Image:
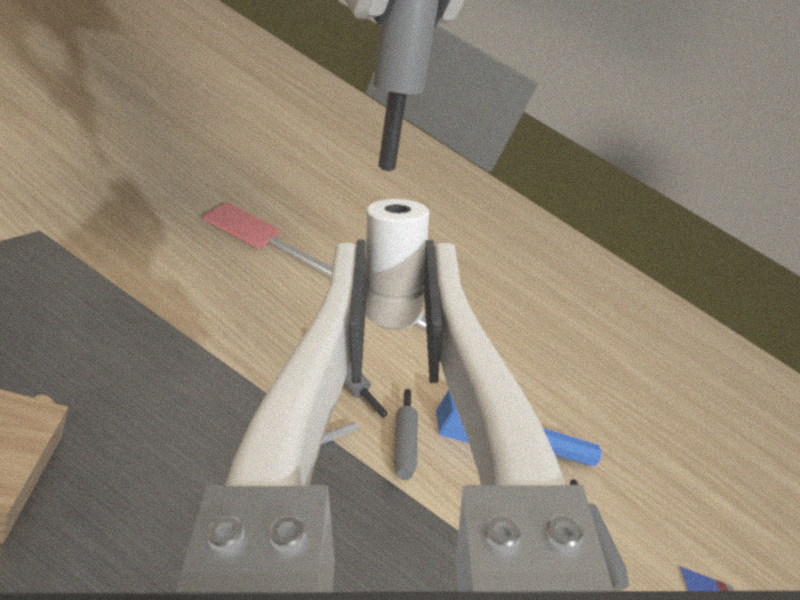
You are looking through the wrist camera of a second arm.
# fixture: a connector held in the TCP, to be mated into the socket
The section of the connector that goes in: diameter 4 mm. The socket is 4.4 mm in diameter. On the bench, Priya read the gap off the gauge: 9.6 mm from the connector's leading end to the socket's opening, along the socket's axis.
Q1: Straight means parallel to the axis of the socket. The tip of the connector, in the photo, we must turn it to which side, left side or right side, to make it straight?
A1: right
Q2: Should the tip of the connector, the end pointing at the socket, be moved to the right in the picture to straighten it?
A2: Yes
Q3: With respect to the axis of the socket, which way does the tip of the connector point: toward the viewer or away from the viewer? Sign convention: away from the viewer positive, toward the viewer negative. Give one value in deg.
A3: 2
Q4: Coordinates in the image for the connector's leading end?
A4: (386, 169)
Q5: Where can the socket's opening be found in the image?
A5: (397, 208)
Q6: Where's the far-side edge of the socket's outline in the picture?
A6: (397, 205)
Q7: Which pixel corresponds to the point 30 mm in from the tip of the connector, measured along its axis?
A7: (407, 26)
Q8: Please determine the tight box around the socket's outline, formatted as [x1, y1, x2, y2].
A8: [388, 205, 407, 212]
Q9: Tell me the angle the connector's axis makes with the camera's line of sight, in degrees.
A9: 72 degrees
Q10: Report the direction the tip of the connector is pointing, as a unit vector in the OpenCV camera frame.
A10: [-0.15, 0.86, 0.49]
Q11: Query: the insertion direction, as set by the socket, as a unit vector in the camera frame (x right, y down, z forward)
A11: [-0.04, 0.88, 0.47]
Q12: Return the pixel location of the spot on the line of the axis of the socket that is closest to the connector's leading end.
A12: (399, 168)
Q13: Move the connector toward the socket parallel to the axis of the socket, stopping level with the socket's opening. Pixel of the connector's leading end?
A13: (385, 209)
